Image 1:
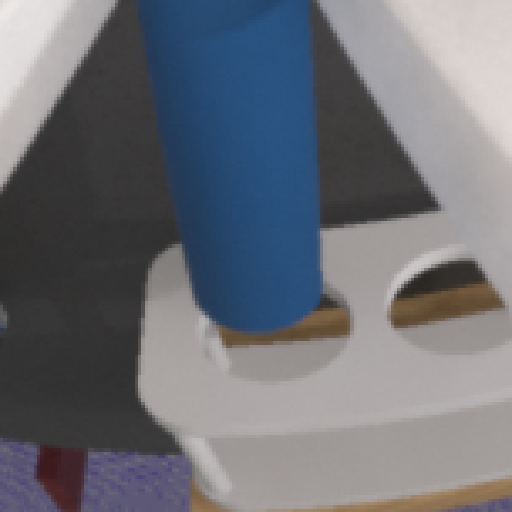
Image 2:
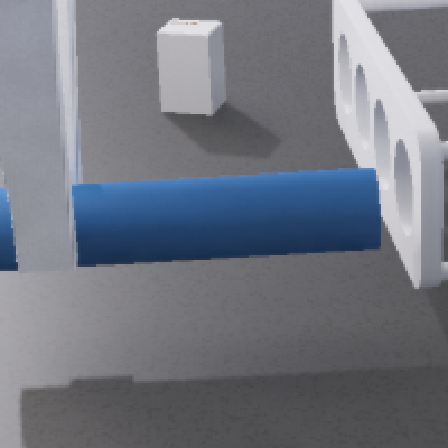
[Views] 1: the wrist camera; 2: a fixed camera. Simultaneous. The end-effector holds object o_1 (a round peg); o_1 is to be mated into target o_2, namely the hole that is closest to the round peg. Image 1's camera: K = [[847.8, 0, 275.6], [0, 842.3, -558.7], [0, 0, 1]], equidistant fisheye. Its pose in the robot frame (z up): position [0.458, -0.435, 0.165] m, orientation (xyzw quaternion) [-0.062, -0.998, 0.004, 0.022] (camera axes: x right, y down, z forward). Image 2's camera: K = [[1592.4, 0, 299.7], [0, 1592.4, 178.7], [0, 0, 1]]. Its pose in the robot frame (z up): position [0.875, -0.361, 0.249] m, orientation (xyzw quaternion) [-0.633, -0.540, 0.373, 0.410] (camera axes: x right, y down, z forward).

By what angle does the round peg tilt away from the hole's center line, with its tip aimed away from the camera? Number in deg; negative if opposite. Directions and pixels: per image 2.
-3.9
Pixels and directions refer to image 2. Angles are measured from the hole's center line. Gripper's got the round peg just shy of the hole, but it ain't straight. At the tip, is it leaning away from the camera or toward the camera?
Toward
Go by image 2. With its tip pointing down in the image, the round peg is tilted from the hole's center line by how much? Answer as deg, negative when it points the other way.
1.5
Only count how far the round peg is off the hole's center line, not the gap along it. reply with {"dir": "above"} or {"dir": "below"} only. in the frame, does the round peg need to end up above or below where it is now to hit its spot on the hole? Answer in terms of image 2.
{"dir": "above"}
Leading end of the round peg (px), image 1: (257, 285)
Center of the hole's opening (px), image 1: (274, 325)
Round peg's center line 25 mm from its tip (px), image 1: (247, 210)
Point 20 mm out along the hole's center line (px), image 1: (259, 272)
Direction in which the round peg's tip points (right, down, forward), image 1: [0.05, 1.00, -0.01]
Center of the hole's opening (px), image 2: (403, 187)
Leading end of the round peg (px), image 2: (376, 208)
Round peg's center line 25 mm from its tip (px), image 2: (286, 213)
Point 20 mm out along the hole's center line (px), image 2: (333, 193)
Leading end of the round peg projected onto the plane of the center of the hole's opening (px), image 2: (405, 206)
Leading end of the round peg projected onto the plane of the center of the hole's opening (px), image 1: (263, 305)
